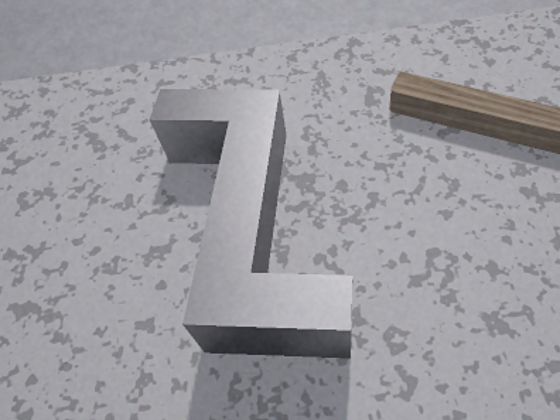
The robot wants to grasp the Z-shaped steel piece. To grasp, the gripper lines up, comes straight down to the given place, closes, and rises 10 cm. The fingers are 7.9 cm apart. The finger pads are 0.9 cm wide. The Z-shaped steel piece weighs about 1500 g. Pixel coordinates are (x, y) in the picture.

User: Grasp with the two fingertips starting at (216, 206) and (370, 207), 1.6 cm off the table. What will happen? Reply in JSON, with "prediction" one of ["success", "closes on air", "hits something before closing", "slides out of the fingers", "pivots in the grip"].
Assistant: {"prediction": "success"}
